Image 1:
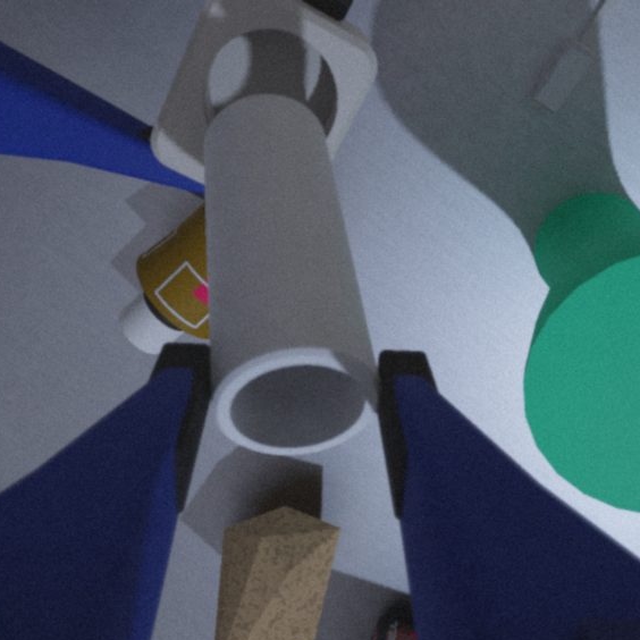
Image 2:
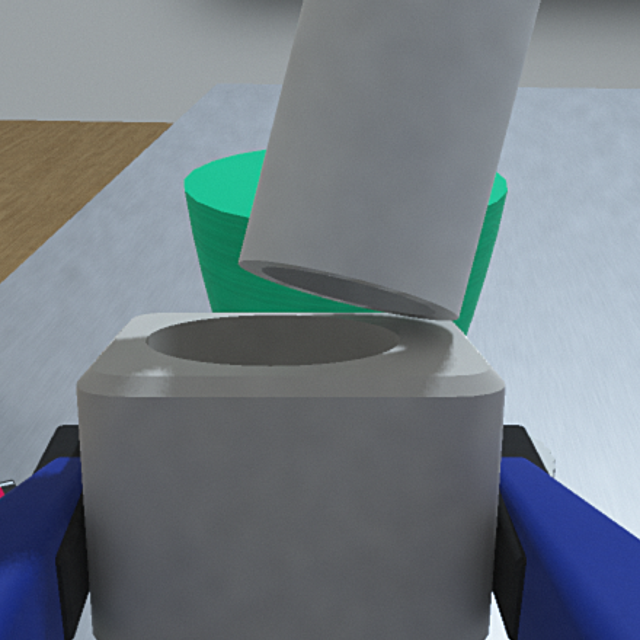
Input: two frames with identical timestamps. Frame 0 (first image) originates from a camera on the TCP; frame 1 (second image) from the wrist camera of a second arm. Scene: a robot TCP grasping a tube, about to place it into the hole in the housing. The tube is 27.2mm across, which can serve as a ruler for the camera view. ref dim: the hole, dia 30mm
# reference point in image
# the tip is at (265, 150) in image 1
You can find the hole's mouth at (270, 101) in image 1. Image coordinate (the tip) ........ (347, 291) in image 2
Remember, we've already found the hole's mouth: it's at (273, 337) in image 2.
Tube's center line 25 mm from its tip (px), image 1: (274, 221)
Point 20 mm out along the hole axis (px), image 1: (265, 121)
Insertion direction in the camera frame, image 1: [0.00, -0.47, 0.88]
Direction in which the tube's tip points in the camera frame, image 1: [-0.11, -0.73, 0.67]
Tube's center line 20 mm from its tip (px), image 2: (389, 129)
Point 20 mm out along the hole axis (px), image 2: (272, 162)
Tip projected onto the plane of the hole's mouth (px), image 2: (347, 331)
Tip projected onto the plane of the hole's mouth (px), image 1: (266, 144)
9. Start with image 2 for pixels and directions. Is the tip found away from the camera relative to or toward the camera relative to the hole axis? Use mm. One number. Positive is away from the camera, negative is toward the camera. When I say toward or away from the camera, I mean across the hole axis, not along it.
4
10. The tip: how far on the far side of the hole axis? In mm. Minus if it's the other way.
4
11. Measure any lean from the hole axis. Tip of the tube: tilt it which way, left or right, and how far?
14° to the right
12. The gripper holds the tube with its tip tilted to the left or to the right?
The tip is tilted to the left.
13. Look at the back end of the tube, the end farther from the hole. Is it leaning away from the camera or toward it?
Away
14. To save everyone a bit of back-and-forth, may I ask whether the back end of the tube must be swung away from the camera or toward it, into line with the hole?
Toward
